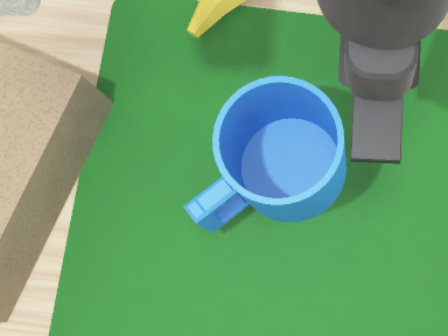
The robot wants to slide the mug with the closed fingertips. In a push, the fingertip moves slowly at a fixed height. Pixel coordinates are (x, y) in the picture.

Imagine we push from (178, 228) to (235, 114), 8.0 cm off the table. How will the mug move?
It slides, and turns clockwise by about 35° (seen from above).
